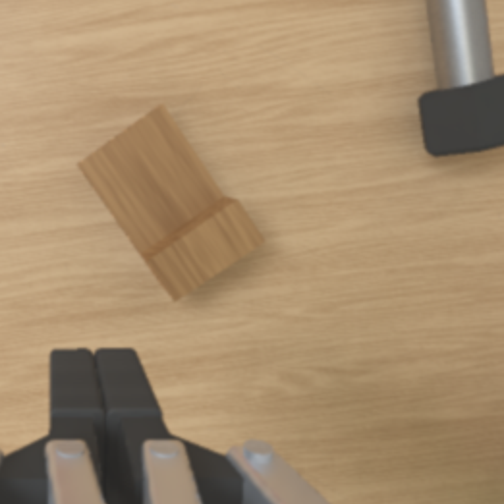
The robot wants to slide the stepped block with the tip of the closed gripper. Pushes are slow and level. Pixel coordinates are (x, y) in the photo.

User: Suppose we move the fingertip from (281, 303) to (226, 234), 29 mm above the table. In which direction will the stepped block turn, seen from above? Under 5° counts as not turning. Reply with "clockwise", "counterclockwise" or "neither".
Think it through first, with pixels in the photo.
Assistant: In the photo, it goes mostly up.
The center of mass is at (174, 215). Projected to the push's height, it's at (181, 218).
The push's line passes right of the center of mass.
Pushing up, right of the center of mass, turns it counterclockwise.
Answer: counterclockwise
